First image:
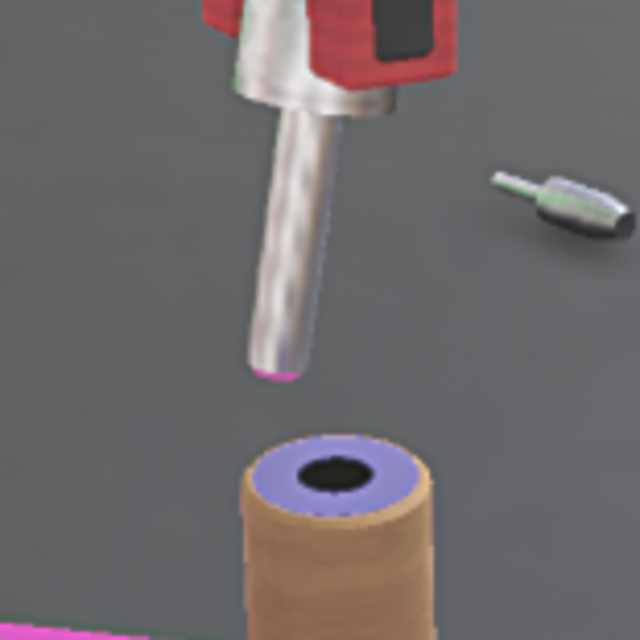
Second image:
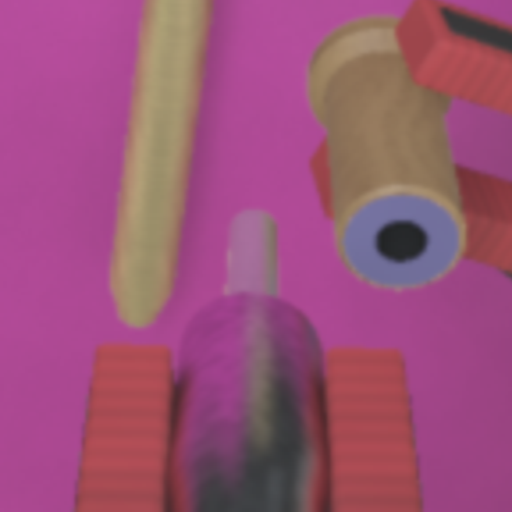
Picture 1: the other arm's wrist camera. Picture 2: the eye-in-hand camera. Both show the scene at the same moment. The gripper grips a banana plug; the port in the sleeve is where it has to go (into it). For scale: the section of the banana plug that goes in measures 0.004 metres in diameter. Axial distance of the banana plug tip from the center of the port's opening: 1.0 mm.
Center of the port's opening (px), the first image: (335, 475)
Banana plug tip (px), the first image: (275, 372)
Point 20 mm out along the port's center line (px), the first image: (324, 143)
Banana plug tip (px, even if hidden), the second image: (253, 228)
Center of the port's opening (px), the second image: (401, 241)
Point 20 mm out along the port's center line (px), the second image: (428, 437)
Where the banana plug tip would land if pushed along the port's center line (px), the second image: (253, 219)
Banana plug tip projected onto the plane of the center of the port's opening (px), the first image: (276, 387)

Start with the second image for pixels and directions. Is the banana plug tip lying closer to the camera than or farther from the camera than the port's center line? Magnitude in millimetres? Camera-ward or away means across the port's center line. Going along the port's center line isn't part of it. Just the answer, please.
Closer, 3 mm

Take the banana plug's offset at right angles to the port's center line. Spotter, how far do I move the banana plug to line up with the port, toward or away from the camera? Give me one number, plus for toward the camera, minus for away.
-3 mm

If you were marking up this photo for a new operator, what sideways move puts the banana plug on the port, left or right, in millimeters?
Right, 12 mm

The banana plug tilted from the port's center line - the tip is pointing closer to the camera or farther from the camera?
Farther

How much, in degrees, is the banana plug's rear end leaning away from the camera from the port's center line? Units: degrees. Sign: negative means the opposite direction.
-12
